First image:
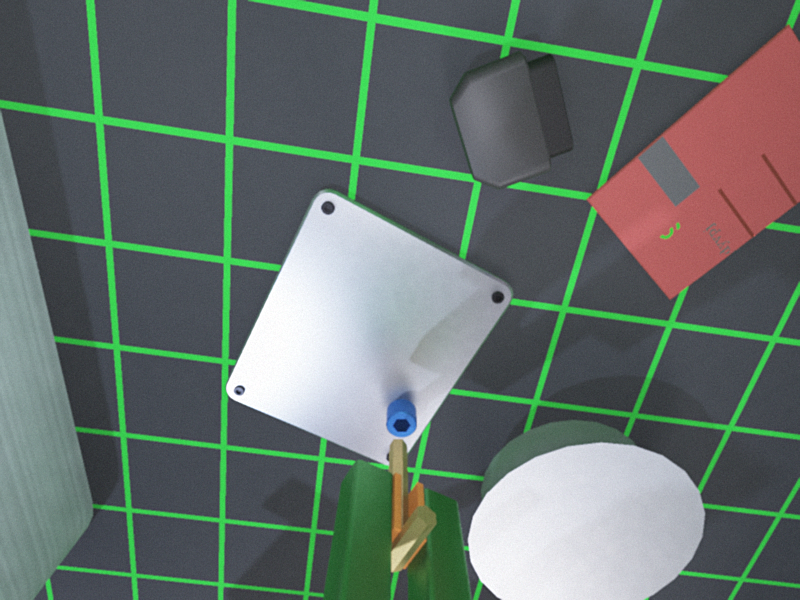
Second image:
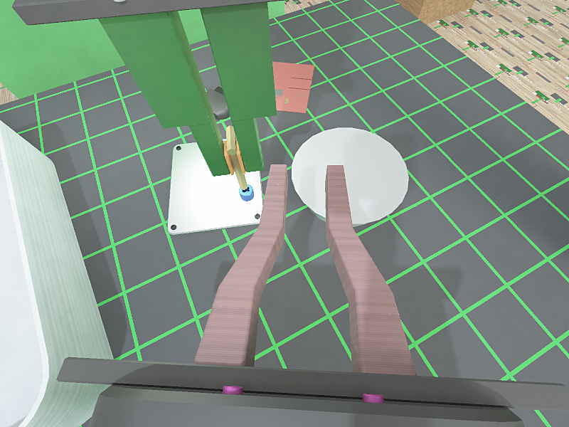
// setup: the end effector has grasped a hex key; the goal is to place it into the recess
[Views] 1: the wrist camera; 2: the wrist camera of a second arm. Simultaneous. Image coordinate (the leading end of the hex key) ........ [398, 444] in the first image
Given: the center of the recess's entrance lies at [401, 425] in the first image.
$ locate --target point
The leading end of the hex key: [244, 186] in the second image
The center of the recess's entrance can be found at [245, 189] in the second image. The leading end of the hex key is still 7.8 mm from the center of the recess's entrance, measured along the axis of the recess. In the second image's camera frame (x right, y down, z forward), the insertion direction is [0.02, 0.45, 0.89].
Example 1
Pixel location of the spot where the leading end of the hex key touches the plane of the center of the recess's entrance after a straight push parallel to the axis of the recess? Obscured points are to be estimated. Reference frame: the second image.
[245, 192]
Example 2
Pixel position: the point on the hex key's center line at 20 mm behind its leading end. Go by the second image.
[238, 170]
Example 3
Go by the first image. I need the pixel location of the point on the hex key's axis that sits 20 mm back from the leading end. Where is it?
[398, 487]
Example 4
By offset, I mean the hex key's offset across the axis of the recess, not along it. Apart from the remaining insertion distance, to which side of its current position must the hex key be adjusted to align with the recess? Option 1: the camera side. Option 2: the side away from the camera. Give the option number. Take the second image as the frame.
2
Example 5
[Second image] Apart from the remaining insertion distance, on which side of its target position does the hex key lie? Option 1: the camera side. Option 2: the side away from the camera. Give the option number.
1
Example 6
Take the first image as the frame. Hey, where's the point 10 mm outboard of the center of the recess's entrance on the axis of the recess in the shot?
[401, 443]
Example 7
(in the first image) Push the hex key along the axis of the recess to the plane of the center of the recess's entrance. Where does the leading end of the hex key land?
[398, 430]
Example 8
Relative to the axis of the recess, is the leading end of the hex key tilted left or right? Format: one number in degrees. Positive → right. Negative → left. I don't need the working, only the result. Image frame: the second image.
0
